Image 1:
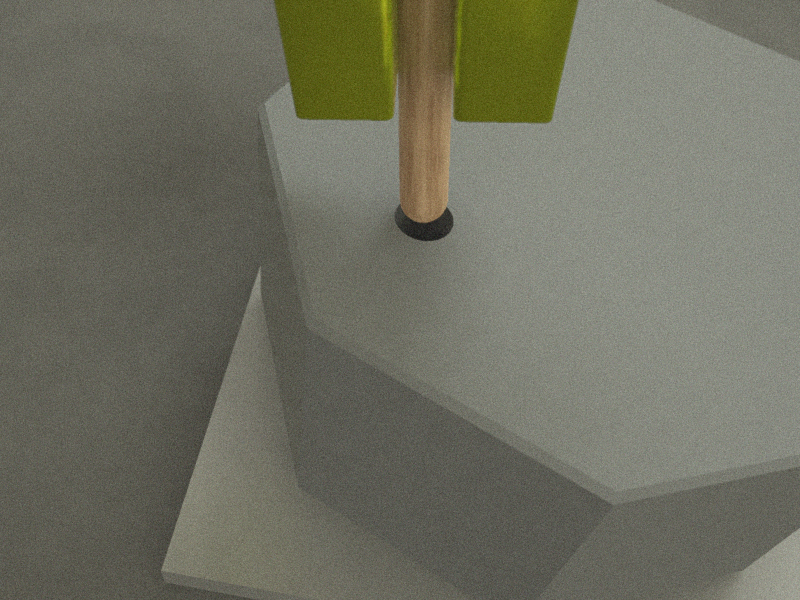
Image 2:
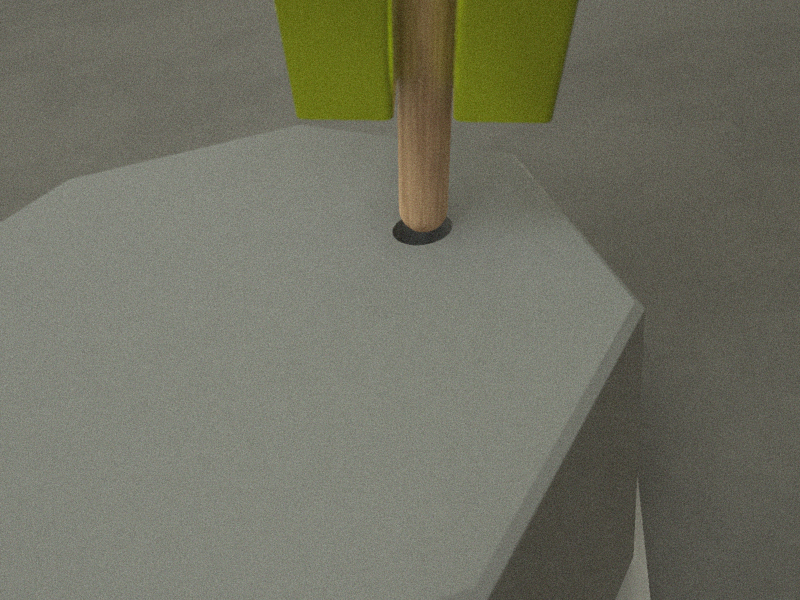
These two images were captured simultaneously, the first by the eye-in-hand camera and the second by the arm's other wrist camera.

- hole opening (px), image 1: (424, 218)
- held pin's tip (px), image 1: (423, 216)
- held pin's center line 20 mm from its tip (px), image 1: (426, 26)
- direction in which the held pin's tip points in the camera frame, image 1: [0.01, 0.71, 0.71]
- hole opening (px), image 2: (422, 228)
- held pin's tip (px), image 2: (423, 226)
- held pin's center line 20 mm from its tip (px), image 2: (425, 34)
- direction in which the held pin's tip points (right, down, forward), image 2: [0.01, 0.71, 0.71]
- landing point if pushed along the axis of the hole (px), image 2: (423, 228)
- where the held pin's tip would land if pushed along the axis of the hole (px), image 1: (423, 218)
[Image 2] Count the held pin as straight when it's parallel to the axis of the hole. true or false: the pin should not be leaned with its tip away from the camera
true
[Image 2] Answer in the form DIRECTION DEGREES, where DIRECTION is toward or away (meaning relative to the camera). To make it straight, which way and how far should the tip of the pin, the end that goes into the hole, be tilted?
toward 8
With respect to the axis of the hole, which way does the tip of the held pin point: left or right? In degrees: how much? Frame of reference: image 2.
left, 7°
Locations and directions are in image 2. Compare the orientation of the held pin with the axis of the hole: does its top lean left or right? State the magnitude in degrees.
right, 7°
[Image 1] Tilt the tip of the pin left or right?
Left
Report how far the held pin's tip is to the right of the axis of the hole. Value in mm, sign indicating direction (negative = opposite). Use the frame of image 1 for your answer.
-0.1
